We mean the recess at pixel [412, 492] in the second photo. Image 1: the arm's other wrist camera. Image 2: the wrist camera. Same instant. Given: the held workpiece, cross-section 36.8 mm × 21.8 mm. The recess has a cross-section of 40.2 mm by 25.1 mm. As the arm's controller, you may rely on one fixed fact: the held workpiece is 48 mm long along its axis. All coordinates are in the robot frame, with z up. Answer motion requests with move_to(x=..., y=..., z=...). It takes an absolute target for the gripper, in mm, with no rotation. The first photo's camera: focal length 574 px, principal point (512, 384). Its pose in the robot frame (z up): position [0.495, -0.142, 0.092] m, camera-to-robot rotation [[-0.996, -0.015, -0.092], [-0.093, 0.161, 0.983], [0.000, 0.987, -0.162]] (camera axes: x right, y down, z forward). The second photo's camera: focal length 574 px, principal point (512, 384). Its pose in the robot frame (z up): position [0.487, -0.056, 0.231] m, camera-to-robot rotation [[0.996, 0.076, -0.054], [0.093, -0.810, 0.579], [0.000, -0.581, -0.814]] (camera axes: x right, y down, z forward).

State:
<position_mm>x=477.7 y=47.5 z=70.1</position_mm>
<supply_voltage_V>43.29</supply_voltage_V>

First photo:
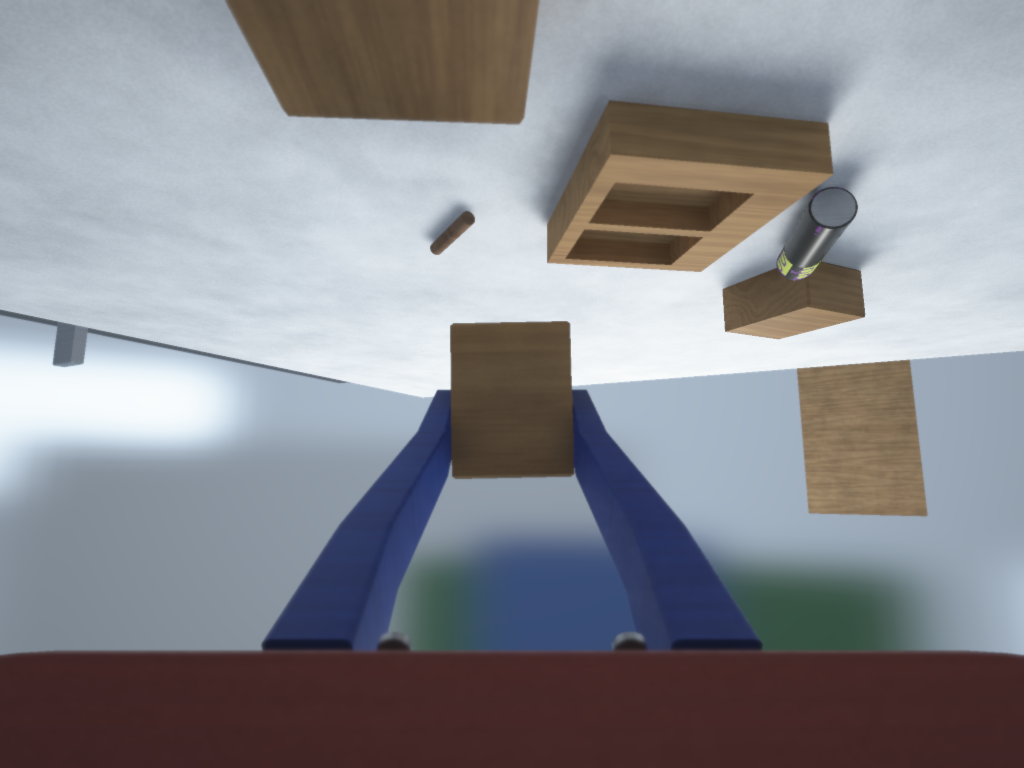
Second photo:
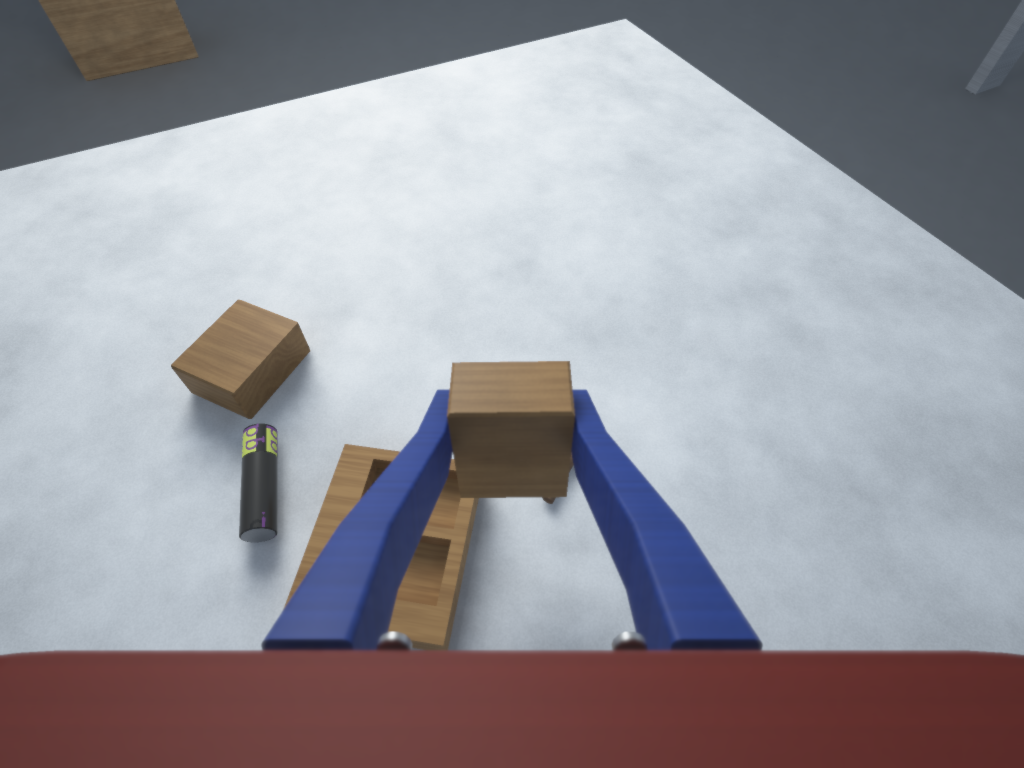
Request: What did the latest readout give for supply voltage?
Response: 43.29 V
